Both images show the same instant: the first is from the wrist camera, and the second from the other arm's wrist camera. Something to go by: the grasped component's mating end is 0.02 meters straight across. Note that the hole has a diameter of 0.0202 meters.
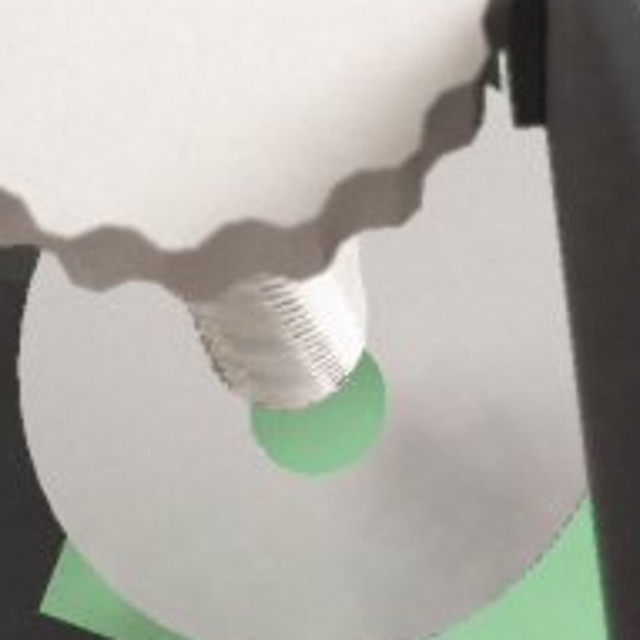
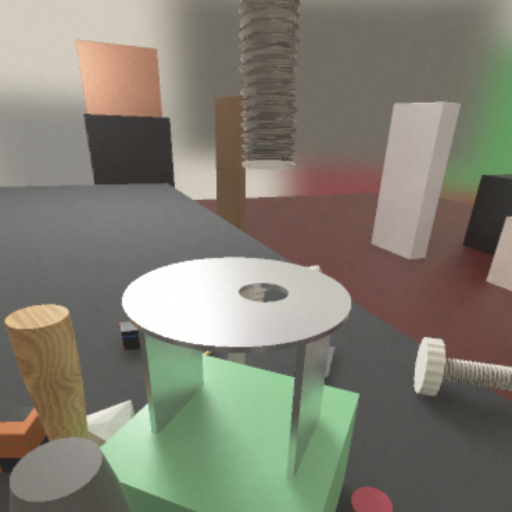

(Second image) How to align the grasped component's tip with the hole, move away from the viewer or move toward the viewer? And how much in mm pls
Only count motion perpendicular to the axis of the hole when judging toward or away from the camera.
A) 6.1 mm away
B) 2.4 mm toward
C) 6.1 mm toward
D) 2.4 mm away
C
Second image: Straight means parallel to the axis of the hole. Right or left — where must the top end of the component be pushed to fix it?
It must be pushed to the right.
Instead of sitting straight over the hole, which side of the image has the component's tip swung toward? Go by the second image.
Right
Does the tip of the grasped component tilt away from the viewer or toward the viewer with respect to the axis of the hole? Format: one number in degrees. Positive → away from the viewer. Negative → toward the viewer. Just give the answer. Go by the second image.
-9
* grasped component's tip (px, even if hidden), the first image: (285, 330)
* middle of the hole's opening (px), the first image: (316, 401)
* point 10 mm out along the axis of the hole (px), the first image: (300, 388)
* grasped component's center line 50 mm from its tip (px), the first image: (252, 201)
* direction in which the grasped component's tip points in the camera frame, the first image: [0.01, 0.45, 0.89]
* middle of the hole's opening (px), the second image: (263, 292)
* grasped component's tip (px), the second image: (268, 167)
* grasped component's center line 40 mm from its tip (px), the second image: (269, 35)
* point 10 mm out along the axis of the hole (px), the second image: (264, 268)
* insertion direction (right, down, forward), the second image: [-0.04, 0.88, 0.47]
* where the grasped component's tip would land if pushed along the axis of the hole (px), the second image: (264, 286)
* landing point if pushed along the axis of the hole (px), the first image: (358, 400)
